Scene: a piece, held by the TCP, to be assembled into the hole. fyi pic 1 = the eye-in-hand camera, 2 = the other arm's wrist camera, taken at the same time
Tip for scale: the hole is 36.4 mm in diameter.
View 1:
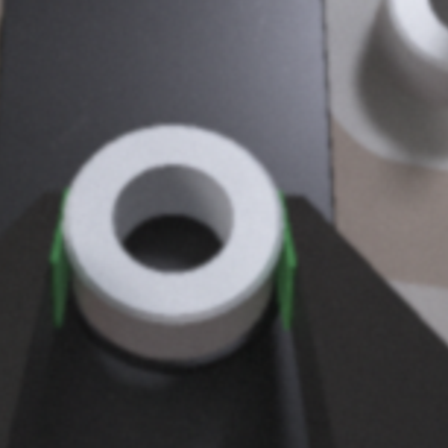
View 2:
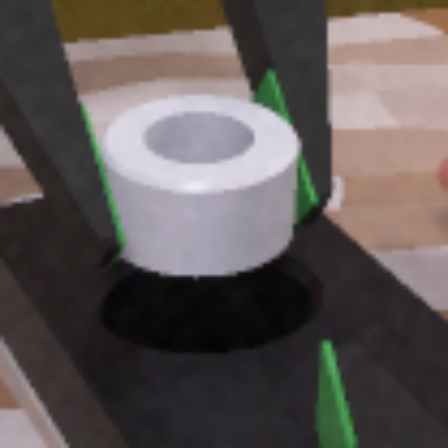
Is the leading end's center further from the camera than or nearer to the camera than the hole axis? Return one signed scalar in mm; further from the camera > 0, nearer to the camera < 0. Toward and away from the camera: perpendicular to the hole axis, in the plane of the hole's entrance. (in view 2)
4.2
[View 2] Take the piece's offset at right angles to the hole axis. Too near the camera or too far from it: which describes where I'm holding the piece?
Too far from it.
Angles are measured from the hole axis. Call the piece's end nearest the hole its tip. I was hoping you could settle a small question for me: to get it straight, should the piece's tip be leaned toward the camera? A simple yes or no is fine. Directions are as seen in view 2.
Yes
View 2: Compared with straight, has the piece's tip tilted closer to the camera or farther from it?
Farther from the camera.
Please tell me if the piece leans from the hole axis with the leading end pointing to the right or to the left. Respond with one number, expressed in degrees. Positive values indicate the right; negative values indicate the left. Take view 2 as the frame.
-2
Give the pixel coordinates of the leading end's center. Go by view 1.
[172, 263]
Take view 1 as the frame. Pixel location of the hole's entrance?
[174, 260]
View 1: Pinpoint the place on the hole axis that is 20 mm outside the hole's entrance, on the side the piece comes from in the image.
[175, 218]
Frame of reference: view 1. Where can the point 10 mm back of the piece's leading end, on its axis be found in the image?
[172, 236]
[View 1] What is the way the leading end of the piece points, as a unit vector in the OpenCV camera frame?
[0.05, 0.42, 0.91]
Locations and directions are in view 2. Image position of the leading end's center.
[196, 225]
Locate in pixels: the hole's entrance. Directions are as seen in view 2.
[205, 294]
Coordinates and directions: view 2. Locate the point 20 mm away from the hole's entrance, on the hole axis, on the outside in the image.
[203, 188]
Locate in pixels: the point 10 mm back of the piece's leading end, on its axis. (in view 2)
[197, 173]
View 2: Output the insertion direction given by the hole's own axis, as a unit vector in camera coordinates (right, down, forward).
[0.08, 0.84, 0.54]
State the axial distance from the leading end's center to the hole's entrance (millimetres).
11.2 mm
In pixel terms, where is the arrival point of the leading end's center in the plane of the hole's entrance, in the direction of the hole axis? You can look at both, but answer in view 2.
[198, 283]
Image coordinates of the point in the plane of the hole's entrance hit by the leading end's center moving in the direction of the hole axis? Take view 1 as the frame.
[171, 284]
